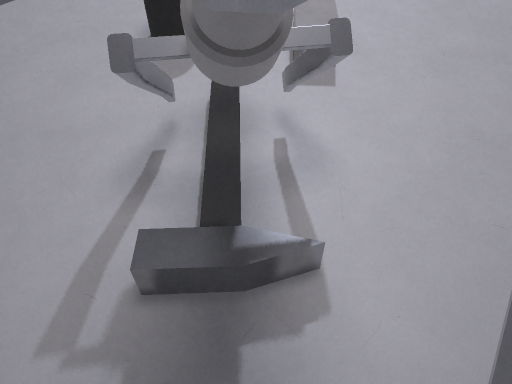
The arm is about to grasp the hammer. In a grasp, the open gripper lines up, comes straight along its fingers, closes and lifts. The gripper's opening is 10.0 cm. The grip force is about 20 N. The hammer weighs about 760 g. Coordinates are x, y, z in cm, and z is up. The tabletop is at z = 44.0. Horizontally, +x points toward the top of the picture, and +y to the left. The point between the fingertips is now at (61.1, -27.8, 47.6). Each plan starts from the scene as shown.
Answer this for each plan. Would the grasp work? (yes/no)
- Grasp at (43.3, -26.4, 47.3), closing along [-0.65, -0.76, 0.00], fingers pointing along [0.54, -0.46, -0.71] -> no
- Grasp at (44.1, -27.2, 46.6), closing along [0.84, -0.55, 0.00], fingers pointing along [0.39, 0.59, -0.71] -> no
